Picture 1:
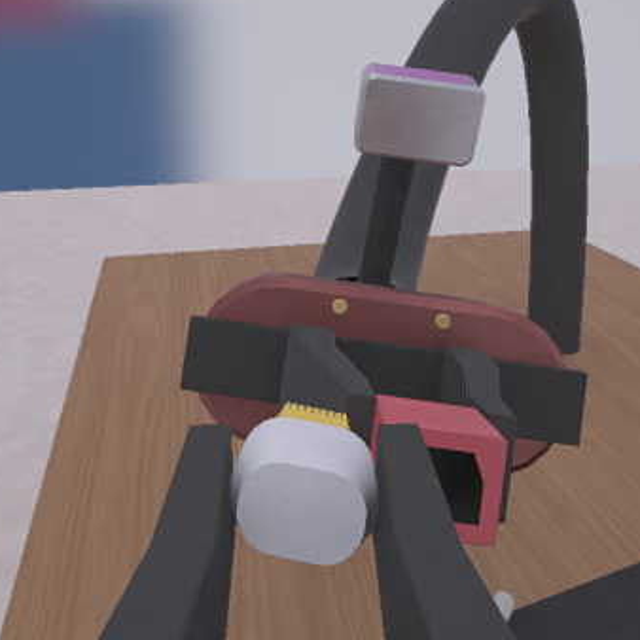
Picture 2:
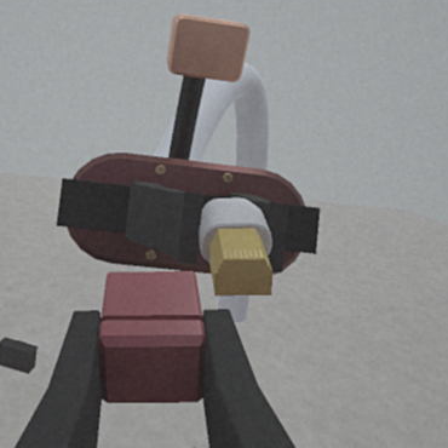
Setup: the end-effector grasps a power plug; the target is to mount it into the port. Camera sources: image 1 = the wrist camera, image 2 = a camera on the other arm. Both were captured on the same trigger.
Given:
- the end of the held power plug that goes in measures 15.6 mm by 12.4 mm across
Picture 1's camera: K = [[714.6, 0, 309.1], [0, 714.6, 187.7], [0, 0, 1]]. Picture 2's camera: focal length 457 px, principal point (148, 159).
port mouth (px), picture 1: (439, 484)
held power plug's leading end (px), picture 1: (310, 441)
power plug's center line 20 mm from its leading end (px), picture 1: (305, 478)
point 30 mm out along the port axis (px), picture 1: (477, 555)
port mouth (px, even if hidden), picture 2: (151, 301)
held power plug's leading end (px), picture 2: (243, 277)
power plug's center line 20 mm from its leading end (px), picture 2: (233, 237)
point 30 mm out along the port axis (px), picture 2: (150, 239)
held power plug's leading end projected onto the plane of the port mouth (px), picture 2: (246, 285)
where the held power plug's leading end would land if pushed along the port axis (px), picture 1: (310, 436)
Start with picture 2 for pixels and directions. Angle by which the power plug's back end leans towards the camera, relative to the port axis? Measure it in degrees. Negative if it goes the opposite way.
-0.5
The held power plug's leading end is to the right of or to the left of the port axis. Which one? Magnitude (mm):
26 mm right
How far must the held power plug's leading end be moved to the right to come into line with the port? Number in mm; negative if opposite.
-26
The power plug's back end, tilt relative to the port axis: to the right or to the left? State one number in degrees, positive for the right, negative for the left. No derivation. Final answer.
2.2
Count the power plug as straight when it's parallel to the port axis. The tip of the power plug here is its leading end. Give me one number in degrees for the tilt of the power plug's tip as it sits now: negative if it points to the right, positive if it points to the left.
+2.2°
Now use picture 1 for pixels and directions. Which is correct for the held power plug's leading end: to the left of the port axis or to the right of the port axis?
left
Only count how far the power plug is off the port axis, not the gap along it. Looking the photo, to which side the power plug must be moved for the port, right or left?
Right
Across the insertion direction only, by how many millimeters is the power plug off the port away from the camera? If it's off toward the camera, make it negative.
-15 mm
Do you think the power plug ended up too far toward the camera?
Yes
